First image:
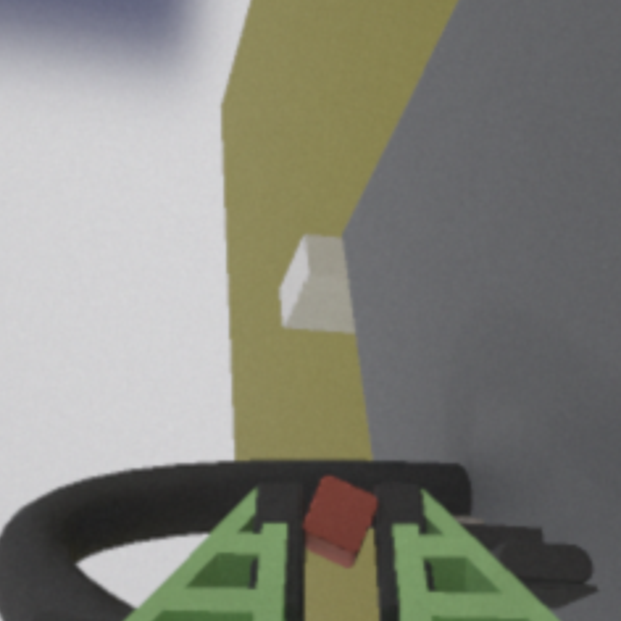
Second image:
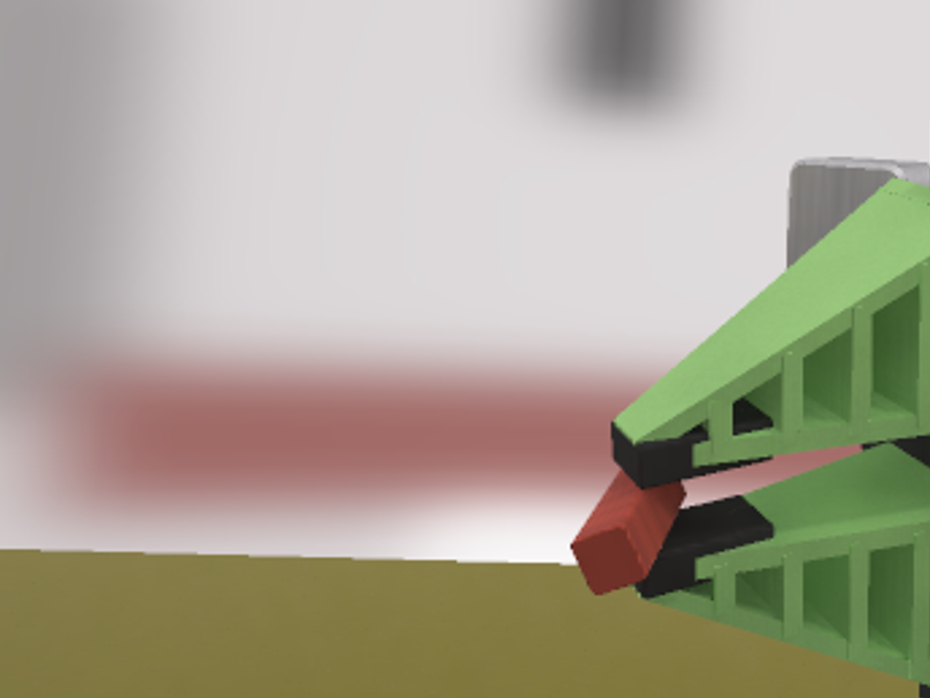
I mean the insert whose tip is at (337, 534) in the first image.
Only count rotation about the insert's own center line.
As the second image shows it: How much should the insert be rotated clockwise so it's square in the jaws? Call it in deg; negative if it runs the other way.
+23.2

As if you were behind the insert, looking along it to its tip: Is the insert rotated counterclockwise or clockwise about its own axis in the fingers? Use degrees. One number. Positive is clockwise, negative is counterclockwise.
+23.2

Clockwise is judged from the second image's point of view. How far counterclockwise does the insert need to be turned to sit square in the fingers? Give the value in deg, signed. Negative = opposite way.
-23.2

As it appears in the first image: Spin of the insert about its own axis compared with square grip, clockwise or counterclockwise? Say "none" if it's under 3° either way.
clockwise
